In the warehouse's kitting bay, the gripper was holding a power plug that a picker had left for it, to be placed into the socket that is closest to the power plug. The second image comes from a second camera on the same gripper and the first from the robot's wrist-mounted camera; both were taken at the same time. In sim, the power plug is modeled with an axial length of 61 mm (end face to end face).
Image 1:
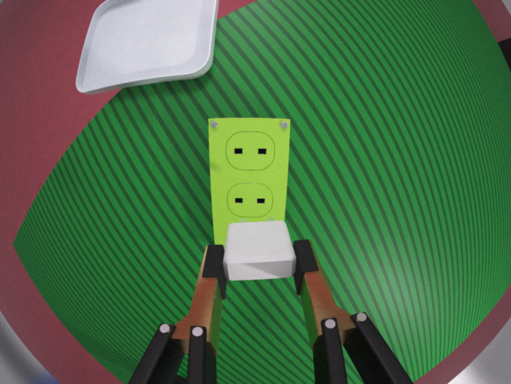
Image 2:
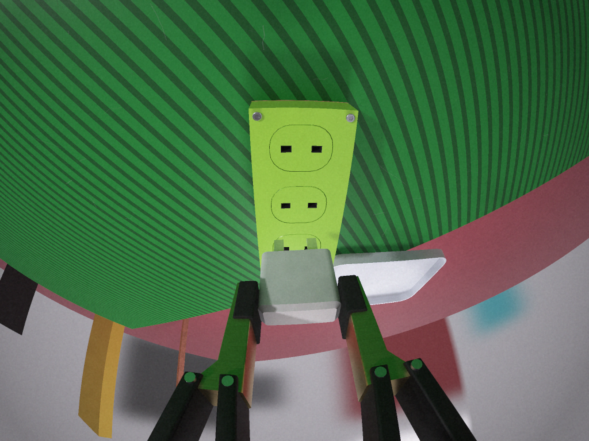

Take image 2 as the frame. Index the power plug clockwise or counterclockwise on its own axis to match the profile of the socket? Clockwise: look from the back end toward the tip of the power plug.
Clockwise

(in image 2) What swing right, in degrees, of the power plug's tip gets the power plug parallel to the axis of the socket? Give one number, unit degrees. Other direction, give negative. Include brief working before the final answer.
Tip at (295, 240)
50 mm back along its center line: (299, 301)
If it were straight, that would be at (301, 302)
The difference has a component of 2.4 px left
At about 1.85 px/mm, that's 2.4 / 1.85 = 1.3 mm
Its back end leans asin(1.3 / 50) = 1° that way, so its tip points right
Final answer: -1

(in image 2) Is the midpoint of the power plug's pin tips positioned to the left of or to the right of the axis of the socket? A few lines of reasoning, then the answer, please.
Tip at (295, 240), socket at (299, 205)
Gap along the axis ≈ 41.8 mm
Pushed straight in, it lands at (291, 205)
Its miss has a component of 7.7 px left
Scale that way ≈ 1.22 px/mm
Offset = 7.7 / 1.22 = 6.3 mm
Final answer: Left

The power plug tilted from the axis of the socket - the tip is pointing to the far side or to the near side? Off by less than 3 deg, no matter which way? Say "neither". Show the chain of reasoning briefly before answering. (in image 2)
Tip at (295, 240)
50 mm back along its center line: (299, 301)
If it were straight, that would be at (301, 302)
The difference has a component of 1.6 px to the near side
At about 0.98 px/mm, that's 1.6 / 0.98 = 1.6 mm
Its back end leans asin(1.6 / 50) = 2° that way, so its tip points to the far side
Final answer: neither
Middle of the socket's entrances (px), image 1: (249, 200)
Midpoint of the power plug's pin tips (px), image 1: (256, 220)
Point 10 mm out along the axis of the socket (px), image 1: (249, 204)
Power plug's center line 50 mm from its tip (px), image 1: (259, 259)
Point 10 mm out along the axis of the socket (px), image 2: (300, 212)
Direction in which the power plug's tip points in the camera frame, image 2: [-0.02, -0.60, 0.80]
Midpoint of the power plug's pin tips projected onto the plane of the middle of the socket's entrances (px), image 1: (256, 200)

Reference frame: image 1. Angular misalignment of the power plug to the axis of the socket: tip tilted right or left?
Left
